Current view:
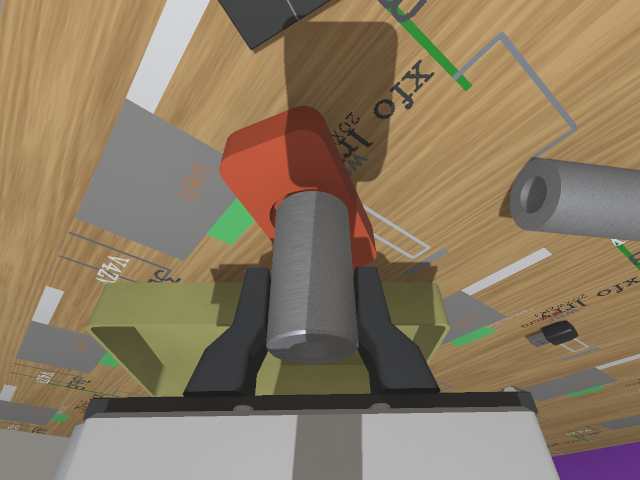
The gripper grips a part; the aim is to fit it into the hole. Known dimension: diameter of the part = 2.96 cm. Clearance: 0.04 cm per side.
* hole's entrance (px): (305, 217)
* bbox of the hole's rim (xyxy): [269, 190, 340, 241]
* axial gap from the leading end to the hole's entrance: 3.7 mm
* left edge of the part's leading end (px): (276, 215)
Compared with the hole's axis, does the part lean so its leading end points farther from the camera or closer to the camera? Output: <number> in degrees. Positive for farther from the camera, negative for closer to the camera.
-5
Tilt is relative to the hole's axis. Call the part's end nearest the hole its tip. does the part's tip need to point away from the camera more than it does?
yes
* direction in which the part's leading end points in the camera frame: [-0.01, -0.81, 0.59]
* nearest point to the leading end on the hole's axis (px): (305, 223)
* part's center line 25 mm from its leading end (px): (312, 267)
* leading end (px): (312, 216)
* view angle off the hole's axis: 45°
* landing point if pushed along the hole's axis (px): (312, 209)
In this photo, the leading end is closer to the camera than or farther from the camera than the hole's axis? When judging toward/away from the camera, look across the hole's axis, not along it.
closer
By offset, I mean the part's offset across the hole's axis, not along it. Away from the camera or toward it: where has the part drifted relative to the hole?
Toward it
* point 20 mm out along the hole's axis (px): (304, 254)
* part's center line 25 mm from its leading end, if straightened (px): (312, 264)
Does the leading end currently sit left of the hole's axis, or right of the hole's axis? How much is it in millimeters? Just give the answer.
2.9 mm right
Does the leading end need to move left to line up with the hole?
yes
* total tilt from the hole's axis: 5°
